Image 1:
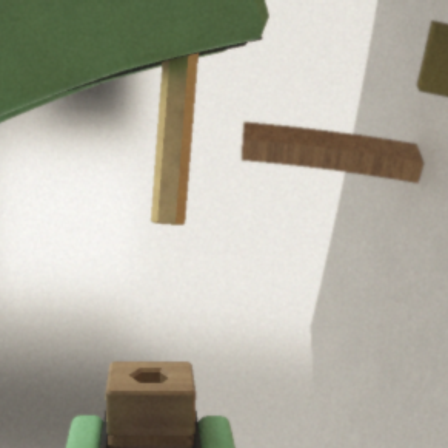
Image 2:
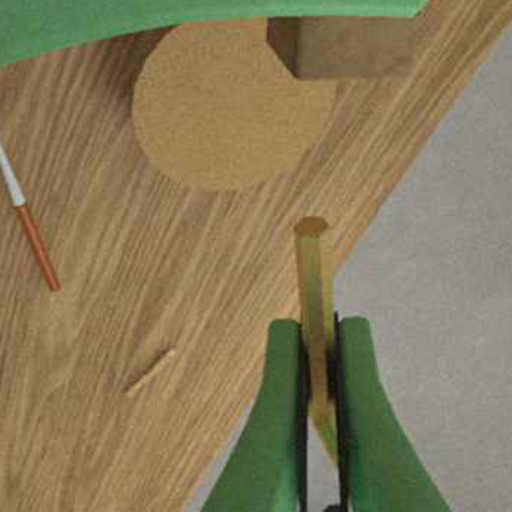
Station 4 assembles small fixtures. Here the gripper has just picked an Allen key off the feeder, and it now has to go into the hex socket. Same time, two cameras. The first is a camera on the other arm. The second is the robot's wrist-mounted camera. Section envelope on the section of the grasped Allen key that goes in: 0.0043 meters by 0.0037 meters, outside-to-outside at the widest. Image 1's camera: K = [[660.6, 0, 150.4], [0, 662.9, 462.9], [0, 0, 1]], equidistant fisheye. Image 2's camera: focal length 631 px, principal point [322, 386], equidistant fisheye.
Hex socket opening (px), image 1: [150, 375]
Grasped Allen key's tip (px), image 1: [167, 224]
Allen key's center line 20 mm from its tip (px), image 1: [180, 62]
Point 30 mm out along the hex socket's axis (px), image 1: [150, 141]
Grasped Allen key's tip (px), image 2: [312, 225]
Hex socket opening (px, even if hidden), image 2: [334, 59]
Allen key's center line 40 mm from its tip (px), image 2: [323, 422]
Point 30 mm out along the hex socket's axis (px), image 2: [312, 305]
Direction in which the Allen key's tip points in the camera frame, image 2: [-0.03, -0.58, -0.81]
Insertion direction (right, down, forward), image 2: [0.08, -0.66, -0.74]
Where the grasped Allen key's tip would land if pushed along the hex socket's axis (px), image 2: [326, 52]
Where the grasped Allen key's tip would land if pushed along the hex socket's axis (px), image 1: [166, 375]

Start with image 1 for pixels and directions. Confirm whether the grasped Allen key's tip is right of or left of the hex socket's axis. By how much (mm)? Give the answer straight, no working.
Right, 2 mm

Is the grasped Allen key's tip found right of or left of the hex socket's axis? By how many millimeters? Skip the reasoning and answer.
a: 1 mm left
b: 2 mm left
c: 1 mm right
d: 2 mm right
d

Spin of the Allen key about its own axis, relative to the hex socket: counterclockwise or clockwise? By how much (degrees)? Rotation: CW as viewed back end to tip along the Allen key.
Clockwise, 7°

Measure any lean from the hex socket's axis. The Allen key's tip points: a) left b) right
a

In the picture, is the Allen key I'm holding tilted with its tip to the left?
Yes

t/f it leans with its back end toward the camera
false

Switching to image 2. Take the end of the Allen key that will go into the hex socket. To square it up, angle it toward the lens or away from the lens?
Away from the lens

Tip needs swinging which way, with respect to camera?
Away from the camera.
